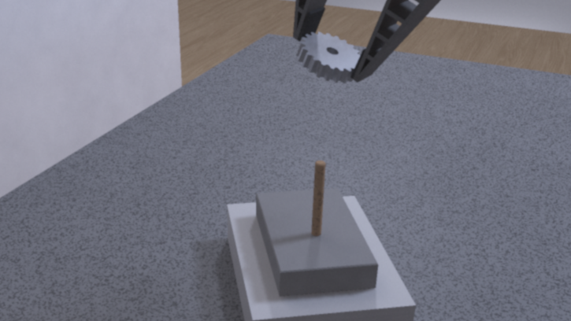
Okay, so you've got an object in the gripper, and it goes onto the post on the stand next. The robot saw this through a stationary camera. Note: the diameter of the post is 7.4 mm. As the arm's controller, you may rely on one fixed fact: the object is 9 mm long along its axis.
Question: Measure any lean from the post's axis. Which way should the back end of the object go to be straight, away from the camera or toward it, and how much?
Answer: Away from the camera, 12 degrees.
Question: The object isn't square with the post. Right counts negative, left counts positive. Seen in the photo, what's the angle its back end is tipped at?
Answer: -18°
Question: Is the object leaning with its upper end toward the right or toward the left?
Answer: Its upper end is leaning toward the right.
